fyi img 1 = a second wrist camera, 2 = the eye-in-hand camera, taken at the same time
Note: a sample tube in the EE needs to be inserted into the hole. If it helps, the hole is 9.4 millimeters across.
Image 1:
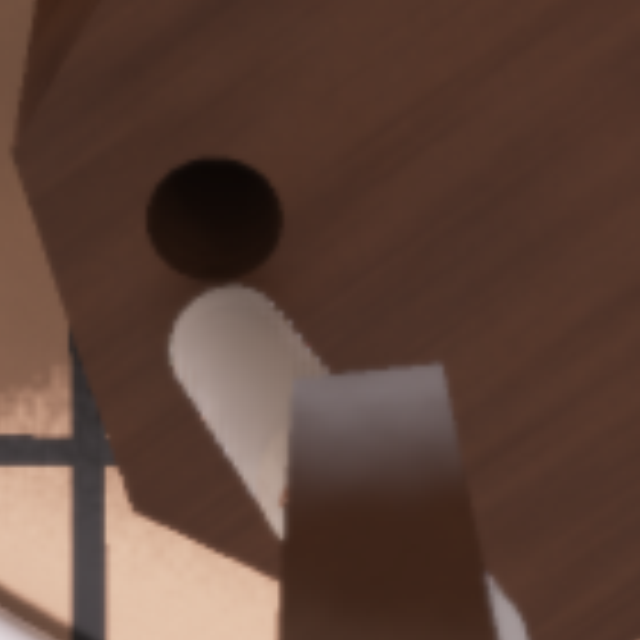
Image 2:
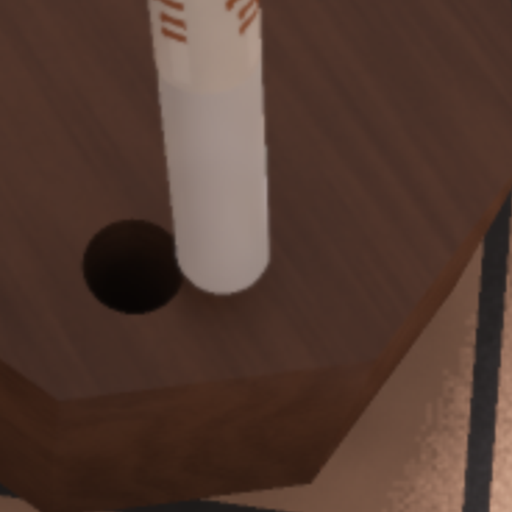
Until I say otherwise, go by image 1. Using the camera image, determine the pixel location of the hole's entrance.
x=214, y=219
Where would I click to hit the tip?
x=226, y=340
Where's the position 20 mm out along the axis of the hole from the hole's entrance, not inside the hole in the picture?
x=212, y=360
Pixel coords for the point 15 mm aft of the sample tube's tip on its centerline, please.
x=277, y=411
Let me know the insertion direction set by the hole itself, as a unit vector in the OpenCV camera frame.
[-0.01, -0.31, 0.95]
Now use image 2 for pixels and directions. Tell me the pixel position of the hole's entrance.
x=133, y=266
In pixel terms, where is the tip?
x=223, y=259
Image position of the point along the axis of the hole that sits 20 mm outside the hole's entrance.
x=148, y=172
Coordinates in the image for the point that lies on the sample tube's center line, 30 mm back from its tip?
x=206, y=29
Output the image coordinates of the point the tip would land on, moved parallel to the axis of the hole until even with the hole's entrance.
x=221, y=270
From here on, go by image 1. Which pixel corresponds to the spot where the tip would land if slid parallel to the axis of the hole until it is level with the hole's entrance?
x=226, y=324
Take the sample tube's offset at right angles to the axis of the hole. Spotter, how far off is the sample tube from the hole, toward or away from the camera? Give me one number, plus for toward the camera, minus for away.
-7.9 mm
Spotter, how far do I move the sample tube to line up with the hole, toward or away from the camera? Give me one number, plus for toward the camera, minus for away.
+7.9 mm
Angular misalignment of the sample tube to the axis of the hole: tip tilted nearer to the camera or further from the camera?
further
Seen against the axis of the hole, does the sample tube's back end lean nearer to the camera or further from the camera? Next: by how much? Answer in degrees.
nearer, 10°
